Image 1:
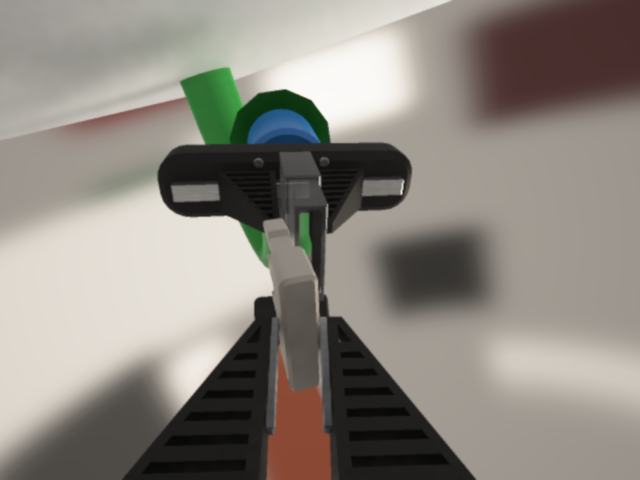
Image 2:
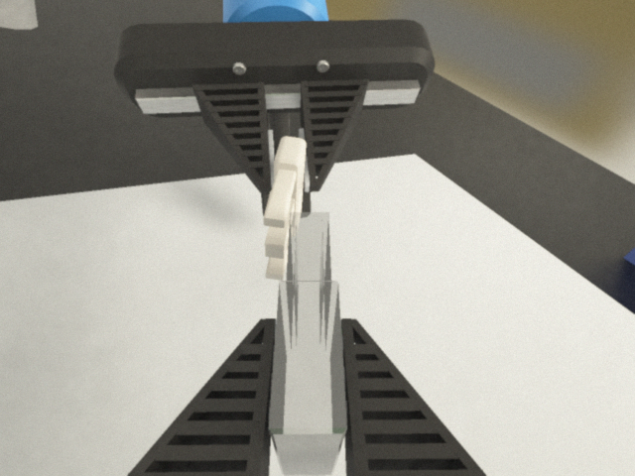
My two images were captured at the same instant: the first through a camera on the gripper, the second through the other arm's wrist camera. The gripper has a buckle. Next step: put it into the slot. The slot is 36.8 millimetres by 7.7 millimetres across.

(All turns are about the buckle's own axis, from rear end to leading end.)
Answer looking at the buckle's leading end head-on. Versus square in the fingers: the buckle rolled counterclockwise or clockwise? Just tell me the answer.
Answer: clockwise
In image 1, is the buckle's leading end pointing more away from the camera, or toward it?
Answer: away
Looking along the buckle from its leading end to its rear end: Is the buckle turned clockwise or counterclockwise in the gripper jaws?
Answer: clockwise
